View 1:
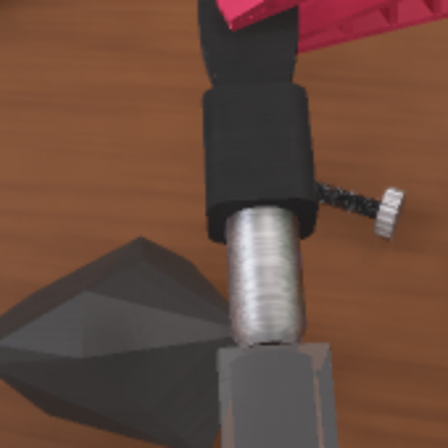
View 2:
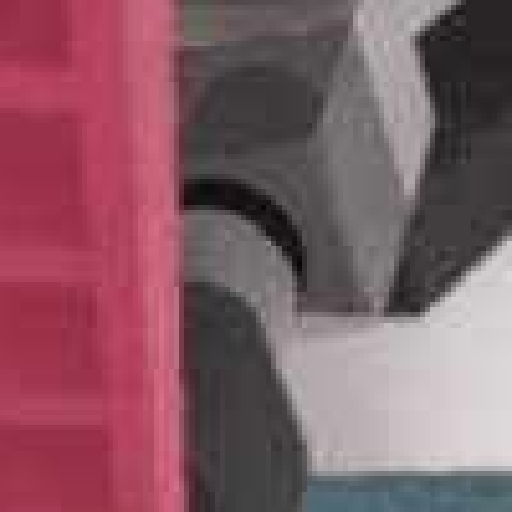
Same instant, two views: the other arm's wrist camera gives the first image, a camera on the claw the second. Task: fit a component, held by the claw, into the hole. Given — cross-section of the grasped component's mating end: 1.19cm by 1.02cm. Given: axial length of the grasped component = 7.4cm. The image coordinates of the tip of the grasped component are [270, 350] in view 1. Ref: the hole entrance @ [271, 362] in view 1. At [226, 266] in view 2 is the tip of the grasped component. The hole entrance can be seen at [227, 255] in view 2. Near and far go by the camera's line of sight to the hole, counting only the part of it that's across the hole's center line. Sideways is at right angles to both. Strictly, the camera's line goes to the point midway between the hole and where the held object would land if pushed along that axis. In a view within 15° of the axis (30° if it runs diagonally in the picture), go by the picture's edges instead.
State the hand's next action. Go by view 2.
It's lined up and straight, so slide it straight in.
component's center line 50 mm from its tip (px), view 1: [249, 40]
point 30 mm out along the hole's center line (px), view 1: [257, 161]
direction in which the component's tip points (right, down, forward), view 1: [0.06, 0.92, -0.38]
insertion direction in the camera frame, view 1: [0.06, 0.93, -0.37]
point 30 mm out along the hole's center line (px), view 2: [143, 487]
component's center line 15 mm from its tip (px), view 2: [185, 376]
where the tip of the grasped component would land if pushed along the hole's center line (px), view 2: [230, 255]
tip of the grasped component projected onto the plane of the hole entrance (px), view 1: [271, 362]
